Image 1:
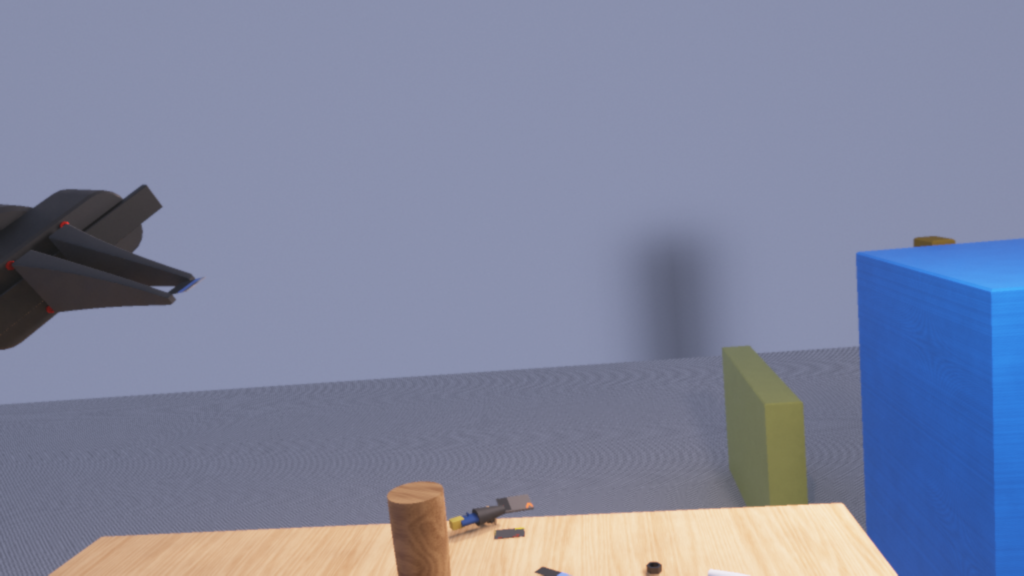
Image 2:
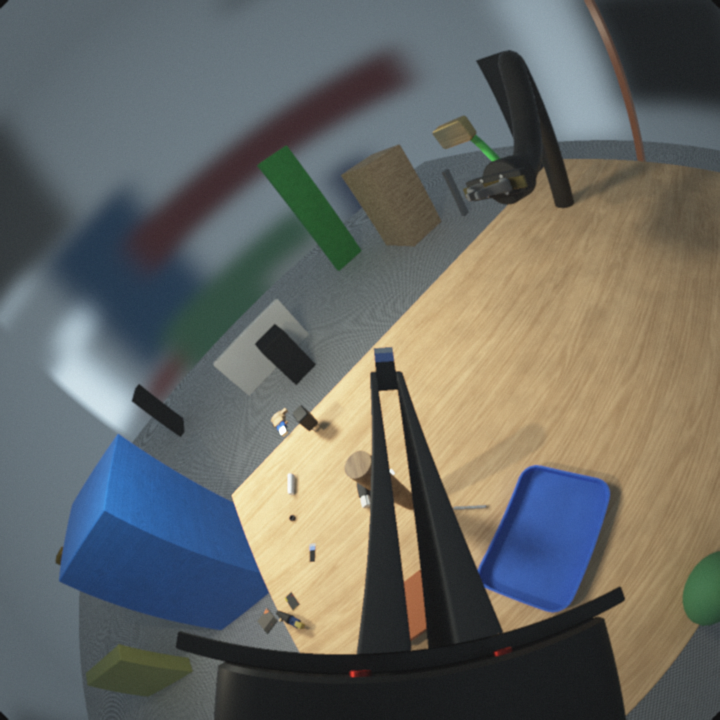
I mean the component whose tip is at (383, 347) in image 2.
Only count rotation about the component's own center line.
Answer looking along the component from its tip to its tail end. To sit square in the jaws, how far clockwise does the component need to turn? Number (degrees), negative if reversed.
-5

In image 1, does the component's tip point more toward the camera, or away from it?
toward

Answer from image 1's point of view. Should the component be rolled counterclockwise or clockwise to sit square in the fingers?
counterclockwise

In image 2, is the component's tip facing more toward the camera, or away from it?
away
